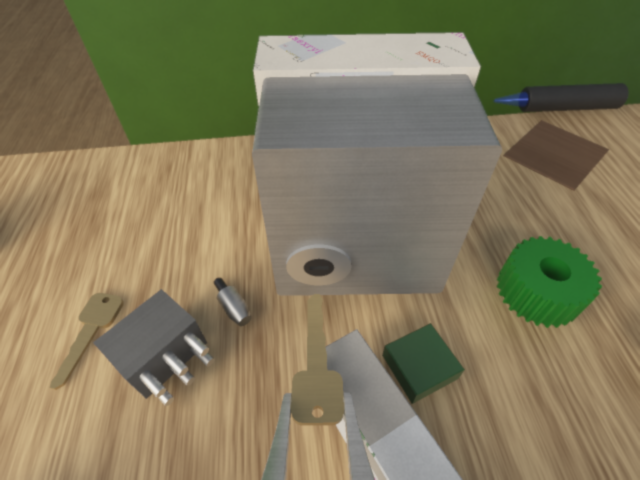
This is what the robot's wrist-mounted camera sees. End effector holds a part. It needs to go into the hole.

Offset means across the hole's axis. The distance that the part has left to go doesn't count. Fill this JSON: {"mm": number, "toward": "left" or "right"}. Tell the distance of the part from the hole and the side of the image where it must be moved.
{"mm": 1, "toward": "right"}

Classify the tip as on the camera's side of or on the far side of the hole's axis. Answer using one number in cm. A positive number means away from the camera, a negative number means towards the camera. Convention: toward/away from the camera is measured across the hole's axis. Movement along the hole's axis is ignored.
0.1

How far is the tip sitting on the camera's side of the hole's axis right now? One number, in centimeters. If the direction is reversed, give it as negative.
-0.1

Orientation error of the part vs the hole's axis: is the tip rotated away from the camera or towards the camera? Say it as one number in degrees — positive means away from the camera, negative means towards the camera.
2

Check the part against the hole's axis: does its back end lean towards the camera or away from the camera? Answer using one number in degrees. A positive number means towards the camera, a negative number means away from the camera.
2

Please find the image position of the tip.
(316, 295)

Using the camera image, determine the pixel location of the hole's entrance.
(318, 267)

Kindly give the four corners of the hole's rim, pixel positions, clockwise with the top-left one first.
(309, 266), (328, 266), (328, 269), (309, 269)

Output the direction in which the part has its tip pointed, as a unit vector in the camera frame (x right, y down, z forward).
[-0.01, -0.75, 0.66]

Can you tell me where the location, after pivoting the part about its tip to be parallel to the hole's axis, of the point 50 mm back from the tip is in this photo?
(317, 418)

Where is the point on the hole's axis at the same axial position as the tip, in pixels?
(319, 293)

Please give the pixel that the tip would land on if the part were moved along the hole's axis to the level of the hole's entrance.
(316, 269)
